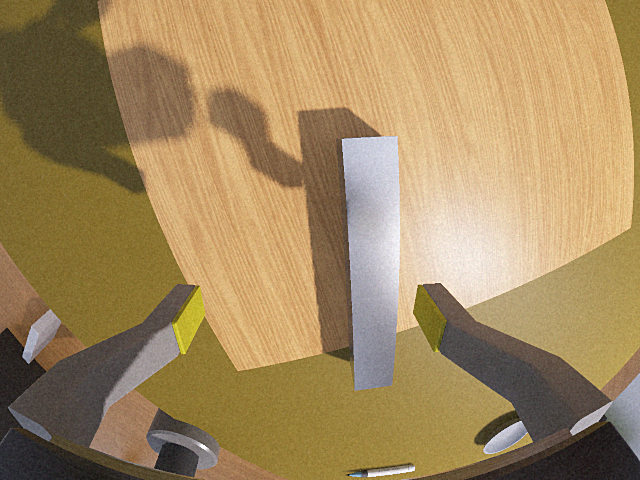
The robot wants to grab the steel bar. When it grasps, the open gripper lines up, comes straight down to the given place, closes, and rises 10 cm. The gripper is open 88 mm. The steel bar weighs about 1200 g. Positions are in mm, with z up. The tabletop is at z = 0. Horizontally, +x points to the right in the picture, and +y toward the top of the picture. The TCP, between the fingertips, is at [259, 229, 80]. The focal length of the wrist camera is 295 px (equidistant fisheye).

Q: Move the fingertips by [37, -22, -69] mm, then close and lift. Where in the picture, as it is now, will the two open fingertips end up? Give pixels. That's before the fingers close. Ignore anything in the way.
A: [298, 273] and [429, 271]

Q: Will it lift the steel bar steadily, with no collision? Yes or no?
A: Yes
